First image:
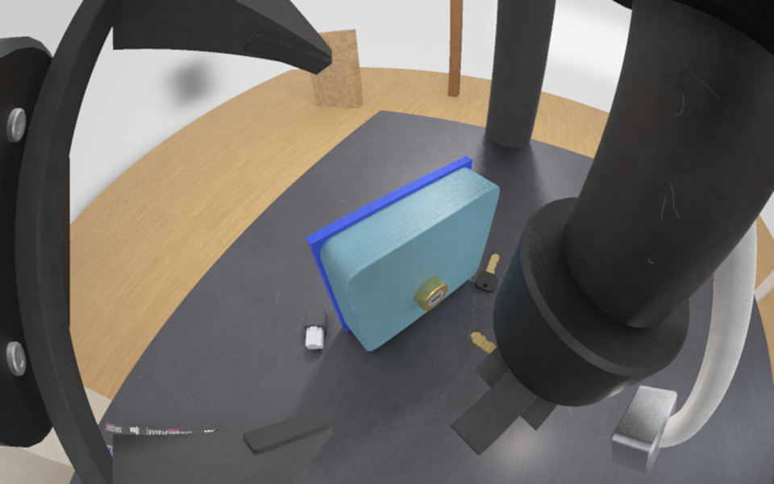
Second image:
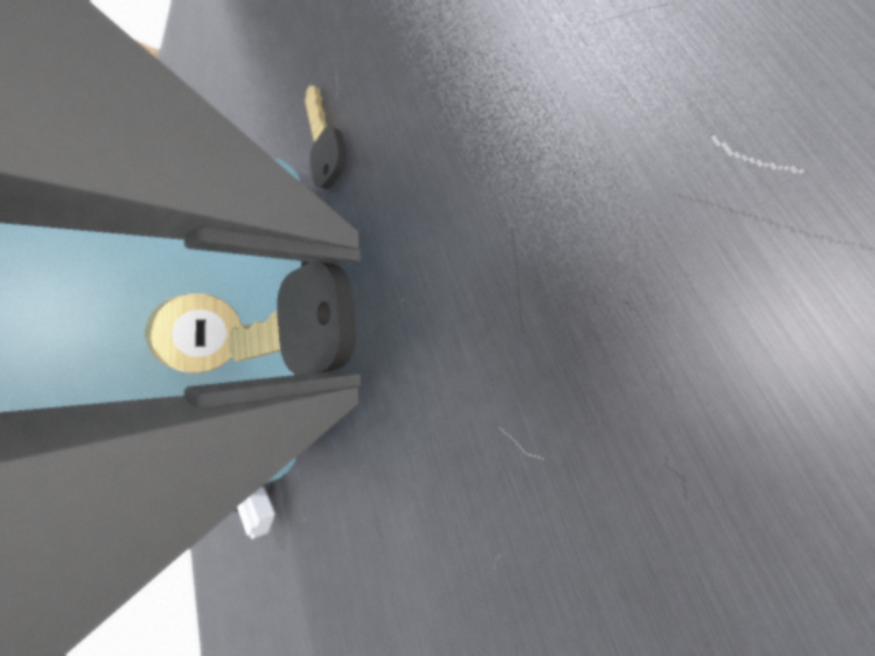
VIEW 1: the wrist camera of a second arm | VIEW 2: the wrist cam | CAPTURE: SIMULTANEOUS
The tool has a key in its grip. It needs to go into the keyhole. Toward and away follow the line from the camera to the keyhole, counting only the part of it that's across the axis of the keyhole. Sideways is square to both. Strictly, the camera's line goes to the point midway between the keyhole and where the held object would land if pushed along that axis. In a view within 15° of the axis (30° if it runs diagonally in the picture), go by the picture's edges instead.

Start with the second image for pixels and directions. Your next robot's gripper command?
Tilt the key's tail end 5 deg left and 10 deg down in the image, pivoting on its tip. Shift the key 2 mm right and 2 mm up in the image. Then push it straight in.
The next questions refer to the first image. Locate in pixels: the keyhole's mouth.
(436, 298)
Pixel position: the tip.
(471, 334)
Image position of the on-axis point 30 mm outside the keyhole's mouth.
(468, 329)
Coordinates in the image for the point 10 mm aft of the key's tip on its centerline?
(484, 343)
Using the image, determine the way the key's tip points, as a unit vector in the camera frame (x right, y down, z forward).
[-0.74, -0.52, 0.42]
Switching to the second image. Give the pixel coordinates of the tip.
(233, 345)
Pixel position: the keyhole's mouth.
(200, 333)
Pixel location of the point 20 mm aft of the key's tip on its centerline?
(276, 331)
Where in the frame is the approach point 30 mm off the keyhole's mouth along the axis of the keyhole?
(235, 336)
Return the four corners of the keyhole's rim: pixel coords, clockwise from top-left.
(195, 319), (206, 319), (205, 346), (194, 347)
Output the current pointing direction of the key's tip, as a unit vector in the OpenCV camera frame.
[-0.77, 0.18, 0.61]
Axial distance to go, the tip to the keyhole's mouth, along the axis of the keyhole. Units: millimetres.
34 mm
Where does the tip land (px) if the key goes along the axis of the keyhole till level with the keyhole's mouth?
(192, 339)
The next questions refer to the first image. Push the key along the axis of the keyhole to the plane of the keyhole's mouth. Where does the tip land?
(434, 298)
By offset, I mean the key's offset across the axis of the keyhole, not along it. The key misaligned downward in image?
Yes
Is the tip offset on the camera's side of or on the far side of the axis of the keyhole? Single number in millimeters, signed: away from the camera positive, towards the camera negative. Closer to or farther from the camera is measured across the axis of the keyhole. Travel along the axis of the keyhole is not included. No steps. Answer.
-3
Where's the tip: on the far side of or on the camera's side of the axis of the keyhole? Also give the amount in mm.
3 mm to the camera's side
